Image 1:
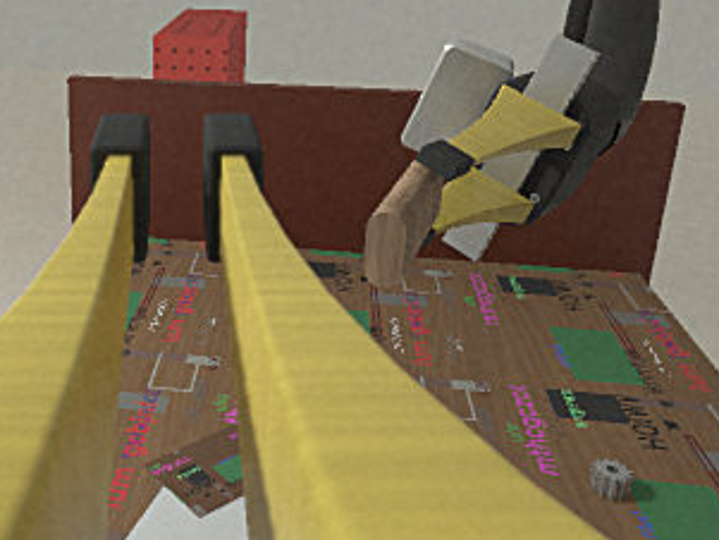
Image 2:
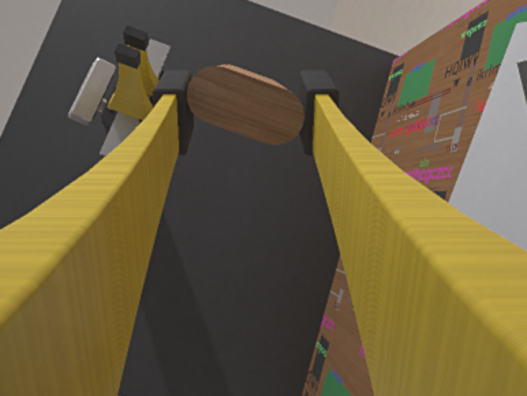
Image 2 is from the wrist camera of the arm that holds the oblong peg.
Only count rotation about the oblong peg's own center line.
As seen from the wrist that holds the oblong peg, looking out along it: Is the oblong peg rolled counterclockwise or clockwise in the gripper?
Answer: Clockwise
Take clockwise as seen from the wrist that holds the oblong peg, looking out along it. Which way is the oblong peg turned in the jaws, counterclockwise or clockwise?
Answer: Clockwise
